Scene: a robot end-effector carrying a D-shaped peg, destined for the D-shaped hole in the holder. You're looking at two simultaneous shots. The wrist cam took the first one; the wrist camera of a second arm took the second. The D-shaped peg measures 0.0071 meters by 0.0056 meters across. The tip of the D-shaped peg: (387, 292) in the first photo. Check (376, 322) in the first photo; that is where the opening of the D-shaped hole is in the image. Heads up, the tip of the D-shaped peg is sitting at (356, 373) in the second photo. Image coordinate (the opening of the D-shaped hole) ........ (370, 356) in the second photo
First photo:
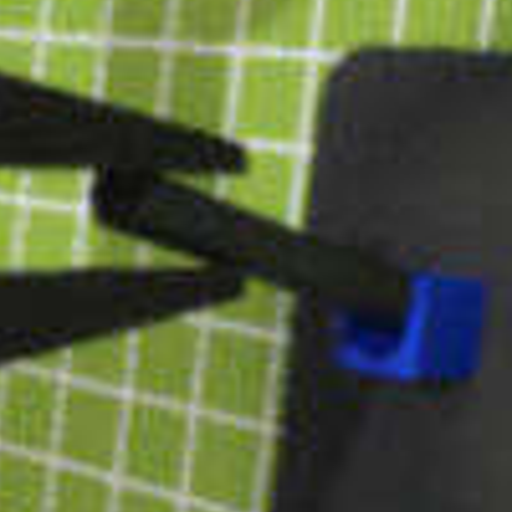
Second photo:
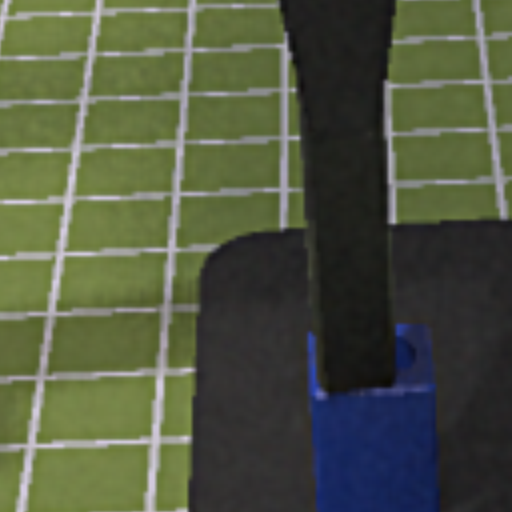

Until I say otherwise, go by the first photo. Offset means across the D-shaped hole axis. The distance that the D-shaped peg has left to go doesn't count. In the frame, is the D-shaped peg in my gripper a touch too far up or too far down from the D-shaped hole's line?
up
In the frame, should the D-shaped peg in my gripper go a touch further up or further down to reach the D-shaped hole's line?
down
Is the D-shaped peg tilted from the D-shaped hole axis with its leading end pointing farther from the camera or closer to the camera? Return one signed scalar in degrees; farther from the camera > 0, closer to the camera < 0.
2
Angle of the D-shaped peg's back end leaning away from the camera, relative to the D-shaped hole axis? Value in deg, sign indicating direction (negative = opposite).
-2
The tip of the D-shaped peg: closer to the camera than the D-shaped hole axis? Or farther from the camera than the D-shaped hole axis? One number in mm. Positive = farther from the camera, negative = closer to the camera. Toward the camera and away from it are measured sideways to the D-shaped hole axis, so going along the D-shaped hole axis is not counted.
-2
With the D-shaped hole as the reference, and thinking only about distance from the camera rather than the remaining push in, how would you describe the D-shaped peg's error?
Closer to the camera than the target
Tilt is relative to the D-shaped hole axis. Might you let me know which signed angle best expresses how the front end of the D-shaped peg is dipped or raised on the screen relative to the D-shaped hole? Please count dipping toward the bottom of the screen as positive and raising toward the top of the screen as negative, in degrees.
+10°
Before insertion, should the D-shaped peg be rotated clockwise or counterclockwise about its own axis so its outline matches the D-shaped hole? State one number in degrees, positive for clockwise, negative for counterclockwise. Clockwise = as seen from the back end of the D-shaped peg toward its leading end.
6
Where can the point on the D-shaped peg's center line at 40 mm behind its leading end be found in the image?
(164, 208)
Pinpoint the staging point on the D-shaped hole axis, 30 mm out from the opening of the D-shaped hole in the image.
(206, 324)
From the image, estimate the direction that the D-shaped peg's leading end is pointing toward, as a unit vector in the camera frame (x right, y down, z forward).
[0.61, 0.22, 0.76]
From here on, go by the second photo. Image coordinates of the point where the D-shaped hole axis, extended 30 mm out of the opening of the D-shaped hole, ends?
(355, 51)
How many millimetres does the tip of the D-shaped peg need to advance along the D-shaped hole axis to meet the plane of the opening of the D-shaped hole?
1 mm
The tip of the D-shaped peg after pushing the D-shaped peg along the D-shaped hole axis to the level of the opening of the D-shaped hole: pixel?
(356, 379)
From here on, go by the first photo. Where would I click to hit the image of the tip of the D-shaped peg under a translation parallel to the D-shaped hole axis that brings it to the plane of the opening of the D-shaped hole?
(390, 292)
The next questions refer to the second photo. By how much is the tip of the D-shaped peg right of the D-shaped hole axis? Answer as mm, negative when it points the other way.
-1
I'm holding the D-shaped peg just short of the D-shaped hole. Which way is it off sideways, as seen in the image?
Left.
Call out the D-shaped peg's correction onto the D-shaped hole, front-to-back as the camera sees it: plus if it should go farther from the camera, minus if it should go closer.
+4 mm
